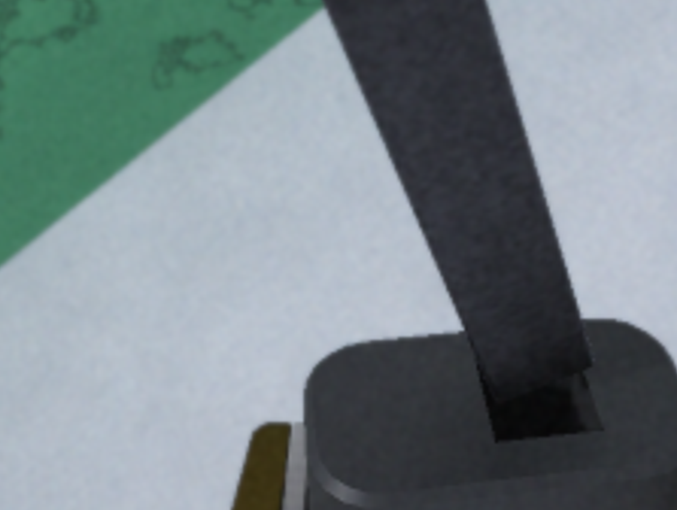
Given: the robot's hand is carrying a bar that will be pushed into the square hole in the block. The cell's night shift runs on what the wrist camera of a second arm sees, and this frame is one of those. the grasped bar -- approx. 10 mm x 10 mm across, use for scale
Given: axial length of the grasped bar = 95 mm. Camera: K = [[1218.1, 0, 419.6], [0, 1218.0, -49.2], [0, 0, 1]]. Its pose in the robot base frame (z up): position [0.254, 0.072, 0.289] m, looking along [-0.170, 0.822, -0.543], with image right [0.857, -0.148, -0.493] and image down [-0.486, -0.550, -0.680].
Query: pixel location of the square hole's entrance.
[537, 393]

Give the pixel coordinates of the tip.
[528, 338]

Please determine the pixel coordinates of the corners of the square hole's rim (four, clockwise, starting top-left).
[474, 358], [575, 348], [604, 430], [495, 442]

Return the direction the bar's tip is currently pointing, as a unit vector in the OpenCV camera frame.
[0.24, 0.71, 0.66]

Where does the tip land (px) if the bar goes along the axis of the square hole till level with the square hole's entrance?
[525, 384]

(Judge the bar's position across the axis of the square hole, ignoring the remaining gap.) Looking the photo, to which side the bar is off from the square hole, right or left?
Left

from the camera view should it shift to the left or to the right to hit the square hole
to the right

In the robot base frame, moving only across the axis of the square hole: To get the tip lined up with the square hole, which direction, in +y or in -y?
-y

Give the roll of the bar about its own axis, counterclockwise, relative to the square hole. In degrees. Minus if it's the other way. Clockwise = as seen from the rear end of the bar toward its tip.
6

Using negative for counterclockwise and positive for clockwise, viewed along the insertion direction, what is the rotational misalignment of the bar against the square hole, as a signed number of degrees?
-6°

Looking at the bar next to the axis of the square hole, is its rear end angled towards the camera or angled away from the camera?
Towards

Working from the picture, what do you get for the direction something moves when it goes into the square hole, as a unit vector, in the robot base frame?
[-0.52, -0.11, -0.85]

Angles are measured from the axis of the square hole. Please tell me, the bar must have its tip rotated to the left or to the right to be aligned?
To the left.

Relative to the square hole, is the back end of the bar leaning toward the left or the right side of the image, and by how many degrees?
Toward the left side, 12 degrees

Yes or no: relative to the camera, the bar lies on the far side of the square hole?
Yes

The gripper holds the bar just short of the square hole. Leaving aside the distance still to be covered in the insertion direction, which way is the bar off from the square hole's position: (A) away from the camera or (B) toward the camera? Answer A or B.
A

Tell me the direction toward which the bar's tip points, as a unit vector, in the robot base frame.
[-0.25, 0.12, -0.96]
